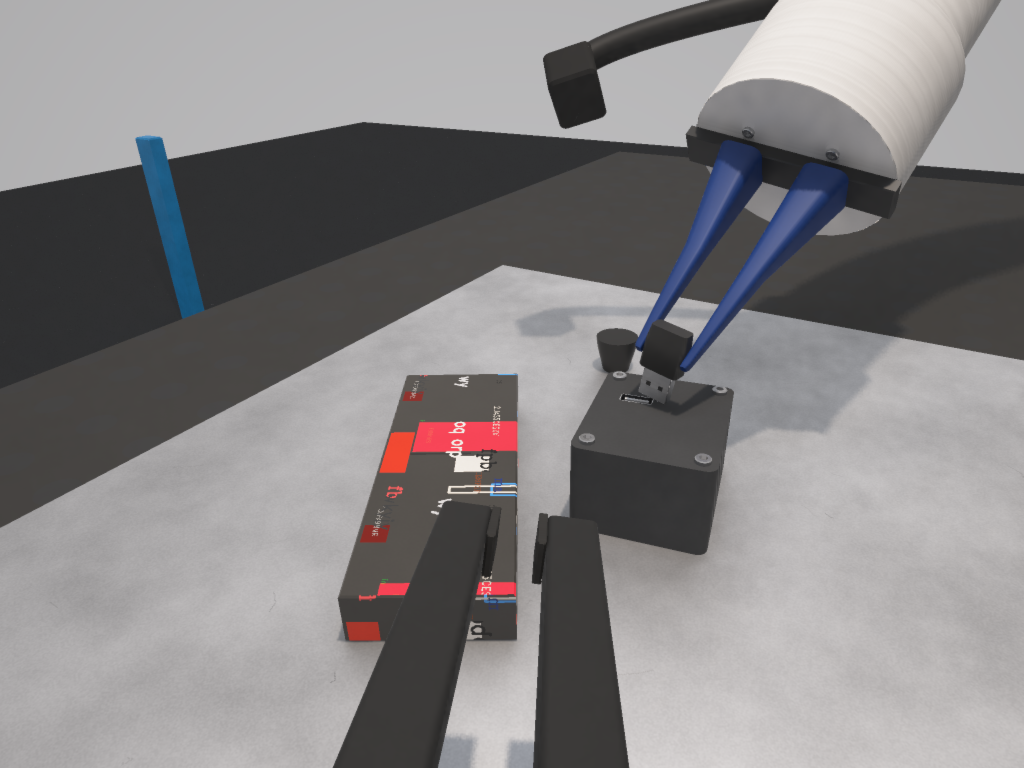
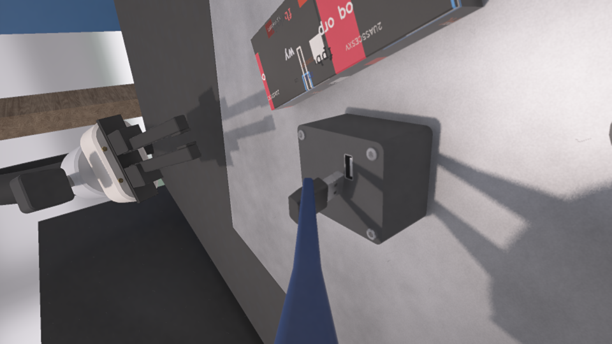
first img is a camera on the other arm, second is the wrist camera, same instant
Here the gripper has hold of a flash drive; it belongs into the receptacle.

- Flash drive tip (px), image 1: (653, 396)
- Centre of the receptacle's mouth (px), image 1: (636, 399)
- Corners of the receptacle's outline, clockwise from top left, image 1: (622, 394), (653, 398), (650, 404), (619, 399)
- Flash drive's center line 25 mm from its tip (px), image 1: (669, 340)
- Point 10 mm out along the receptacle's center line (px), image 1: (638, 376)
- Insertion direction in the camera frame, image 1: [0.02, 0.88, 0.47]
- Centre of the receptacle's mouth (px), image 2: (348, 167)
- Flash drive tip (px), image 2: (340, 181)
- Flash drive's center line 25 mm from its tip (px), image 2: (301, 205)
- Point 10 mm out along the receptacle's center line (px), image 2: (333, 173)
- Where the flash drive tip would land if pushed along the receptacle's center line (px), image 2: (345, 179)
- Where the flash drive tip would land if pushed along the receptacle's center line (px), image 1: (652, 404)
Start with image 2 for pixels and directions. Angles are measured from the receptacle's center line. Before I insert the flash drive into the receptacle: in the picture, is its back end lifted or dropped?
Dropped
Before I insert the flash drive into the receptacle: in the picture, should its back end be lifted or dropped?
Lifted
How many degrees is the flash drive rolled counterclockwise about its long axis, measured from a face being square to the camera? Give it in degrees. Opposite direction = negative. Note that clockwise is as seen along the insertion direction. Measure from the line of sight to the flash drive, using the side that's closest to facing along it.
35
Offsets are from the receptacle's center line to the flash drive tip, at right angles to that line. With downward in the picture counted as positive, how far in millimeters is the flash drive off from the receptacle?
+4.9 mm
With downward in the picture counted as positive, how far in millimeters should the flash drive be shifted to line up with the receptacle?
-4.9 mm
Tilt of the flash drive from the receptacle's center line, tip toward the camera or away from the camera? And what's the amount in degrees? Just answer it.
Toward, 4°
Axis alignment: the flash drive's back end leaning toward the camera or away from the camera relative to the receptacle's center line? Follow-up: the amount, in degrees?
Away, 4°
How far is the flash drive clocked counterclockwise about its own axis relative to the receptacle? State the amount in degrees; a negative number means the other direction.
-19
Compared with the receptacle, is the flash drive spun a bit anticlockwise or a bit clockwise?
clockwise
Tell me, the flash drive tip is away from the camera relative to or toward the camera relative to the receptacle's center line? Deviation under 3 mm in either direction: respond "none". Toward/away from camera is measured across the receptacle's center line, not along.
Away
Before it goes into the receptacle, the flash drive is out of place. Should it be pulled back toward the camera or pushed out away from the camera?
Pulled back
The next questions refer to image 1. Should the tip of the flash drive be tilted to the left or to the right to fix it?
The tip should be tilted to the right.
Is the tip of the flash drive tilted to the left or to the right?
The tip is tilted to the left.
